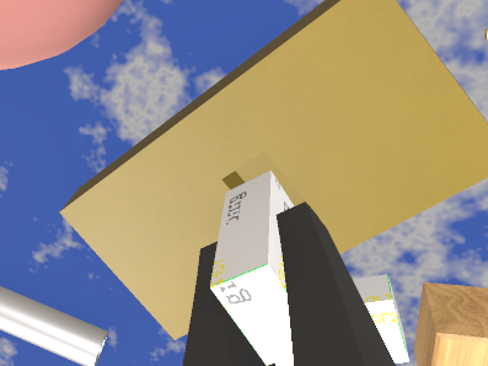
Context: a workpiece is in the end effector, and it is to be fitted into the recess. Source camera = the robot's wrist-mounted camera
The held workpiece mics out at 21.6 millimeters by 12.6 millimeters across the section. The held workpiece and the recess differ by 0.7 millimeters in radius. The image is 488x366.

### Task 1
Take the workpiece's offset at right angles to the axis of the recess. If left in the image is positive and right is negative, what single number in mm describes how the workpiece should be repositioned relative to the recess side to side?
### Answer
+0.8 mm
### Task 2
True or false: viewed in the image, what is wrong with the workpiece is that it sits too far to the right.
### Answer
True
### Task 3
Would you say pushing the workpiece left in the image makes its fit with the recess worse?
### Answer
No
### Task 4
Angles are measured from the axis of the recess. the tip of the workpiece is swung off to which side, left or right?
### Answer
left
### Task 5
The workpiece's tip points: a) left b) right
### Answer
a
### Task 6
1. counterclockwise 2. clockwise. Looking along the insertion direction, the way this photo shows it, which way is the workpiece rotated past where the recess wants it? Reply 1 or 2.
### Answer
2
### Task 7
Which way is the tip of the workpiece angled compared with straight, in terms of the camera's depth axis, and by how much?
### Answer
Toward the camera, 2°
